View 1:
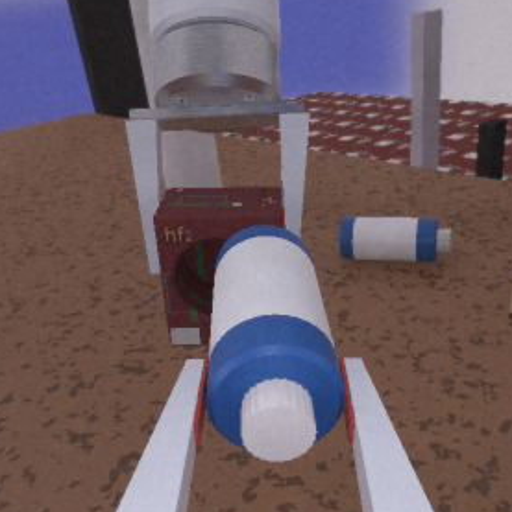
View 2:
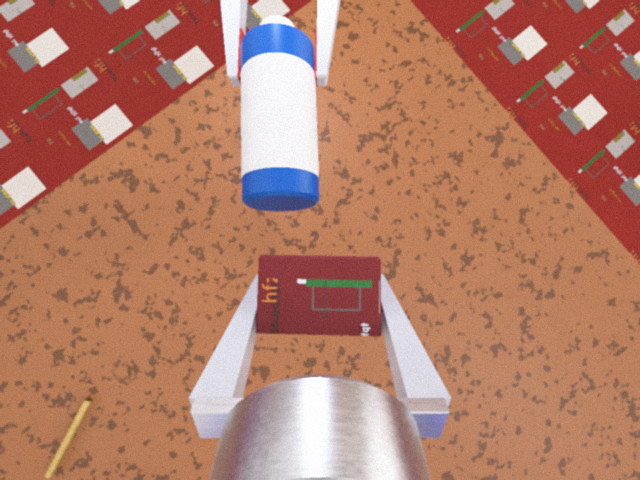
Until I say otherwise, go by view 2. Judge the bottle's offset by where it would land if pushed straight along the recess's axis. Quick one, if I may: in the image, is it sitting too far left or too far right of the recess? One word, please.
left
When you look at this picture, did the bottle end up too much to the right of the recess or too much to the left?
left
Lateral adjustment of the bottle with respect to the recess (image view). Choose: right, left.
Right
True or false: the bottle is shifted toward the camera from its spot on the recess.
True
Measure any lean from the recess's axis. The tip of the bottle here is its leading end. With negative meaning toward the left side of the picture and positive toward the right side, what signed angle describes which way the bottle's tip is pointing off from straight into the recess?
+3.1°
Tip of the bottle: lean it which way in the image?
Left
